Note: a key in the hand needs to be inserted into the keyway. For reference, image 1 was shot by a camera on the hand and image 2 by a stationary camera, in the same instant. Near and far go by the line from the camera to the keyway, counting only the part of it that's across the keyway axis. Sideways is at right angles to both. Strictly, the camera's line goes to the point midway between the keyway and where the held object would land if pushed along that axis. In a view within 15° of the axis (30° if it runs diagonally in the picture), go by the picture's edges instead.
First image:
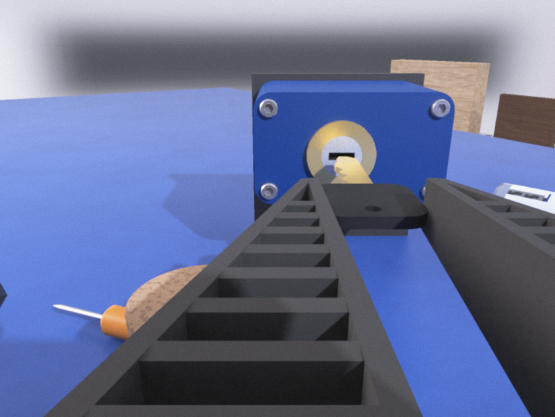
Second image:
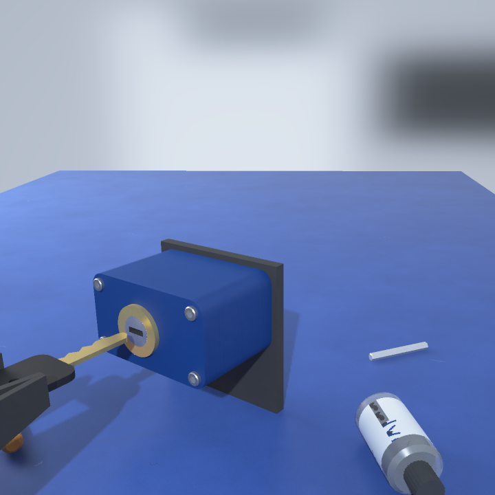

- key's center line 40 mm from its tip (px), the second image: (47, 370)
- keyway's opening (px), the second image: (135, 331)
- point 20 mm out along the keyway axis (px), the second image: (100, 347)
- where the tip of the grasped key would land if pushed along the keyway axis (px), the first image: (340, 155)
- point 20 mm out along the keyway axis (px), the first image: (349, 171)
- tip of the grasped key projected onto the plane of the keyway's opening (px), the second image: (135, 330)
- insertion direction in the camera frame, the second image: [0.61, -0.24, 0.76]
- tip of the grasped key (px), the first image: (342, 159)
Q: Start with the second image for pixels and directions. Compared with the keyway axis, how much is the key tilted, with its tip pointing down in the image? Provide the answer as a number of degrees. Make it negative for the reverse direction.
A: 0.0
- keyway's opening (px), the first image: (341, 156)
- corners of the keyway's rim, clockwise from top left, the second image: (128, 326), (142, 331), (143, 337), (129, 331)
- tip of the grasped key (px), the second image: (125, 335)
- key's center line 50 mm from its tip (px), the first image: (369, 209)
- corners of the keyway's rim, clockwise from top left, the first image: (328, 152), (354, 152), (354, 160), (328, 160)
